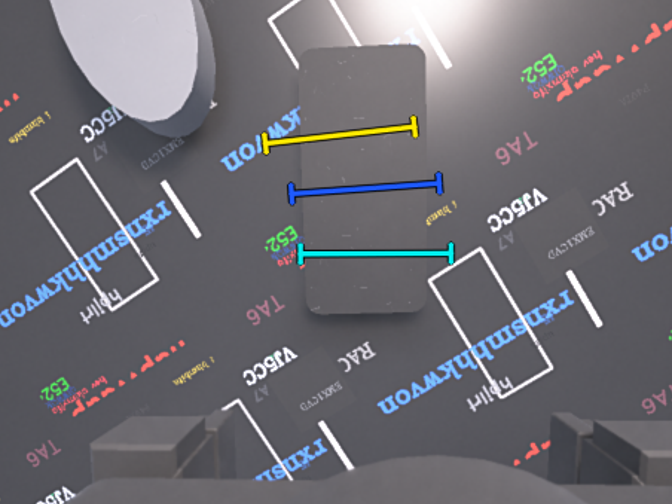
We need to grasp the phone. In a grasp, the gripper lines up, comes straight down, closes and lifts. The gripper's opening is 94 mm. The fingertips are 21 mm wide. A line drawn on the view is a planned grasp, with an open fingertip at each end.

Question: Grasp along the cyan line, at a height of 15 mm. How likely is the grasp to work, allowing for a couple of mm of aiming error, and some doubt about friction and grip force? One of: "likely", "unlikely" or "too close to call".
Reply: unlikely
